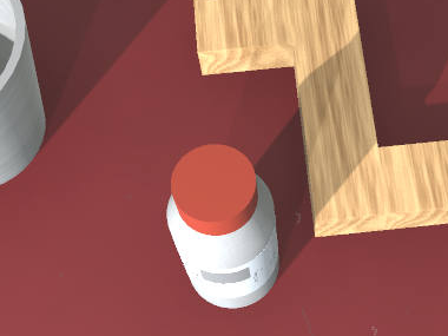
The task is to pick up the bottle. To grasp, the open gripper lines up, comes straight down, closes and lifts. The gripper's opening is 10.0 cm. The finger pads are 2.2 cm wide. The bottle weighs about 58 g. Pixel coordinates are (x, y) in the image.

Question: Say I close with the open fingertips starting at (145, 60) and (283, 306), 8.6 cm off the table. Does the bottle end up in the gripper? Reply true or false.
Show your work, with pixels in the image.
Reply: Way in: clear.
Between the pads: nothing. They close 0.3 cm short of it.
Answer: false
